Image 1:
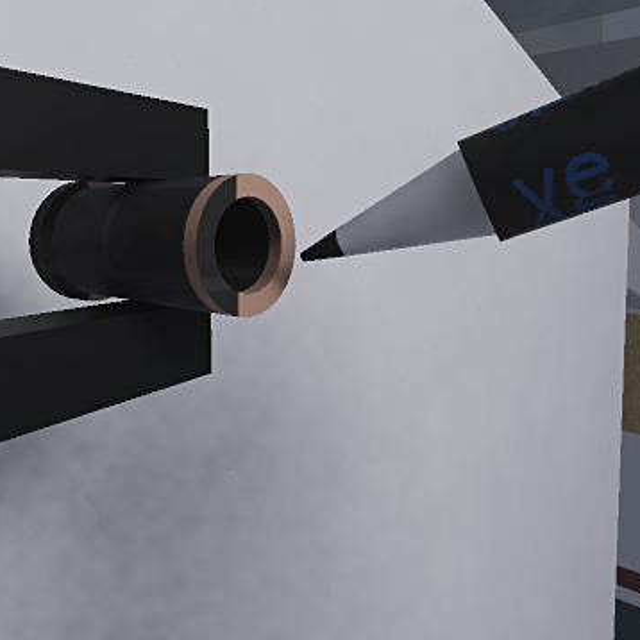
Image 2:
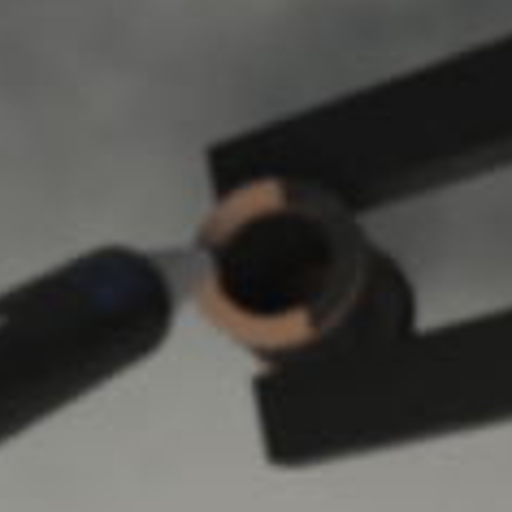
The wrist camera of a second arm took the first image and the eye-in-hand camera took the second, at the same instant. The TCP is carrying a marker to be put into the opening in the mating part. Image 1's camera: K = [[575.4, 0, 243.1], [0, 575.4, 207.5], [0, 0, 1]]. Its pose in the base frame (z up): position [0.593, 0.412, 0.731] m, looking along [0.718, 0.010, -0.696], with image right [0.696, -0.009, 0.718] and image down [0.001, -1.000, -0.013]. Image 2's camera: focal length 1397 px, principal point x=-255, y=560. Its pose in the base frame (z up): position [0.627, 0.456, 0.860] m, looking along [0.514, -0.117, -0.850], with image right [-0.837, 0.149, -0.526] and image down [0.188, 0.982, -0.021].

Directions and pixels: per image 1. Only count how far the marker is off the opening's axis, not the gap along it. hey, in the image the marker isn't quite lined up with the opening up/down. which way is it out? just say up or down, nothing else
down

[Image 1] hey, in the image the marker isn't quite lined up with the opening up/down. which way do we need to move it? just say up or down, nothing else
up

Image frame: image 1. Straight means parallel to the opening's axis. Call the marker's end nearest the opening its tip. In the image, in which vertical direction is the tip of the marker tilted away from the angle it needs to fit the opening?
Down

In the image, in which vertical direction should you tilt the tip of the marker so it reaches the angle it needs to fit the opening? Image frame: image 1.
Up

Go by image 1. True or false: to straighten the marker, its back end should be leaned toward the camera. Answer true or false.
true

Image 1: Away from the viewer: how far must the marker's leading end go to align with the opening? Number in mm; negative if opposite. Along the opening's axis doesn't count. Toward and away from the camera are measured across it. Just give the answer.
-5

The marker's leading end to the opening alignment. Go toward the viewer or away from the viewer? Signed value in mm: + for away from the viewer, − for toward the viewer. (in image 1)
-5
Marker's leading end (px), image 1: x=302, y=257
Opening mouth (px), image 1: x=250, y=244
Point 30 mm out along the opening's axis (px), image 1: x=441, y=251
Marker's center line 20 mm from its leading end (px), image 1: x=433, y=208
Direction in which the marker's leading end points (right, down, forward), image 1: [-0.85, 0.37, 0.38]
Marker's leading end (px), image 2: x=220, y=249
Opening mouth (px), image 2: x=272, y=262
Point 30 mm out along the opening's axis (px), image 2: x=217, y=209
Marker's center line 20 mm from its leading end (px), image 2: x=143, y=291
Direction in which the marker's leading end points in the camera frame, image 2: [0.68, -0.39, 0.63]
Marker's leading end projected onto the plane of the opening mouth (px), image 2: x=231, y=259
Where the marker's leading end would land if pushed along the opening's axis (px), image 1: x=271, y=255
